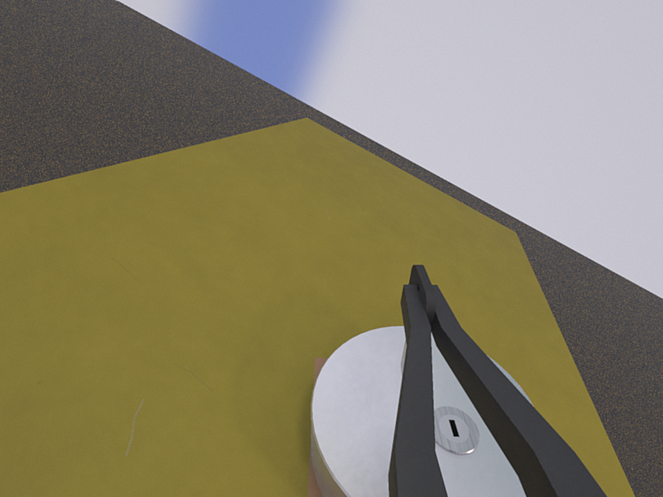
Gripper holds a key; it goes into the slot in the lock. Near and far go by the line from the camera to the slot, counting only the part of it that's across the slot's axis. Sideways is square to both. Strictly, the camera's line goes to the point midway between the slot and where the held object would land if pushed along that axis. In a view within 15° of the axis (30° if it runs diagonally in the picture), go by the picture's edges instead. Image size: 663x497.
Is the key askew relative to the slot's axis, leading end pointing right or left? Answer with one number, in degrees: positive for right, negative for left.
0
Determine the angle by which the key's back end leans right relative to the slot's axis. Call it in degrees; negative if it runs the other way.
0
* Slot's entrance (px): [453, 428]
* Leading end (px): [404, 374]
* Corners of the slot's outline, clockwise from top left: [448, 419], [454, 419], [459, 437], [453, 436]
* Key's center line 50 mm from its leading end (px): [421, 291]
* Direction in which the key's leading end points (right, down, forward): [-0.02, 0.84, 0.54]
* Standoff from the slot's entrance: 28 mm
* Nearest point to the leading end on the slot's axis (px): [467, 393]
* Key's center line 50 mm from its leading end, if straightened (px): [421, 291]
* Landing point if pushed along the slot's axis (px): [396, 409]
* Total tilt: 0 degrees
